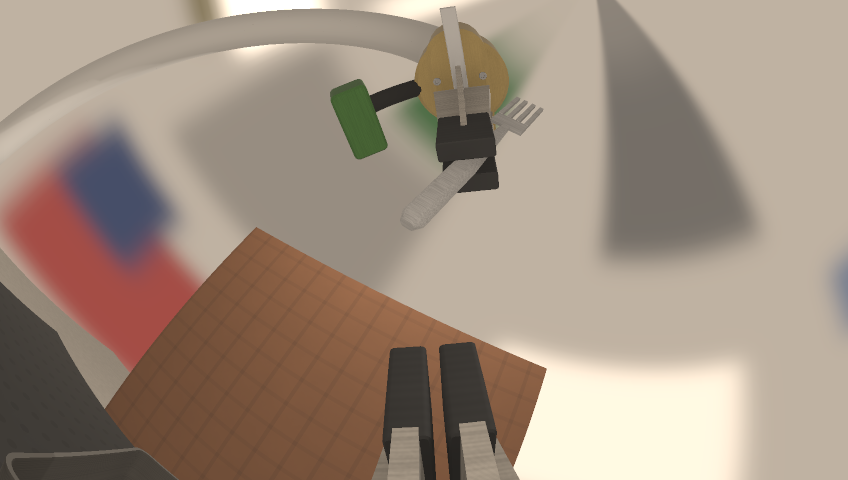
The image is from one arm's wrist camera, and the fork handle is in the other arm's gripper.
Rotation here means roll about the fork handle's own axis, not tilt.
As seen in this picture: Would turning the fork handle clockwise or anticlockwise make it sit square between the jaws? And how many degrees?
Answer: Anticlockwise, 19.1 degrees
